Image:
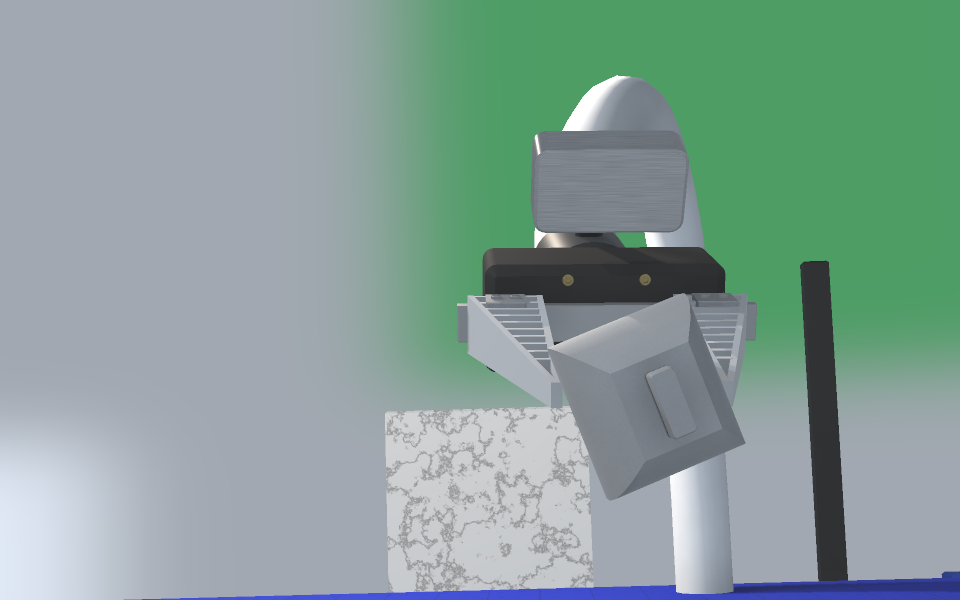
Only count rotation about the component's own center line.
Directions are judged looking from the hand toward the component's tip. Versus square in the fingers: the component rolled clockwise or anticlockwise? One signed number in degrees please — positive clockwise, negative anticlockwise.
22
